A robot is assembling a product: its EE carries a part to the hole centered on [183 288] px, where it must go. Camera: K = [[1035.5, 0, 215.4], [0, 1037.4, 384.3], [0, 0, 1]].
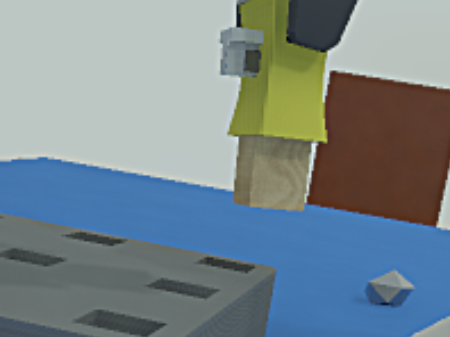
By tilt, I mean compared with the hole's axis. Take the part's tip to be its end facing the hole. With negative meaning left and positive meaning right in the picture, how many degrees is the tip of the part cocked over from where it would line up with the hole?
3.6°

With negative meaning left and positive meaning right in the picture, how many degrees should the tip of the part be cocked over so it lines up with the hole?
-3.6°

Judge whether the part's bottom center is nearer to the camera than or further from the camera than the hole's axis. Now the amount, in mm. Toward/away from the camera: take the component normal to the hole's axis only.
Unclear from this view: probably between 5.0 mm further and 20.0 mm further. A closer look or another angle would help.

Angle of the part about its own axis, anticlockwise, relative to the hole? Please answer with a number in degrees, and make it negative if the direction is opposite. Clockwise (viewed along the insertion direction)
+28.3

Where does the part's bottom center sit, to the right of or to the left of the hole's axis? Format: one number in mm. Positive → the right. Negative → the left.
+19.0

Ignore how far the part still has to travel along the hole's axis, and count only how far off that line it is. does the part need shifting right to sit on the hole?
no

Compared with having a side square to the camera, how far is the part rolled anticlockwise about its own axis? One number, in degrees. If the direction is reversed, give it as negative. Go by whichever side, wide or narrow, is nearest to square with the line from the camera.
+18.7

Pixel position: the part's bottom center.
[267, 207]

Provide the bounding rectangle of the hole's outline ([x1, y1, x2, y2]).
[144, 278, 220, 299]

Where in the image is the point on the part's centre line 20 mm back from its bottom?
[275, 132]

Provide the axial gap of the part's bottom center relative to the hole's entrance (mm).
24.0

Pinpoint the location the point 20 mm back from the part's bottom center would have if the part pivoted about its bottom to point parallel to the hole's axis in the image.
[280, 132]

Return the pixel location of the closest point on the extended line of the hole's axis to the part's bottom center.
[196, 199]

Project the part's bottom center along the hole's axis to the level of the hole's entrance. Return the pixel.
[252, 293]
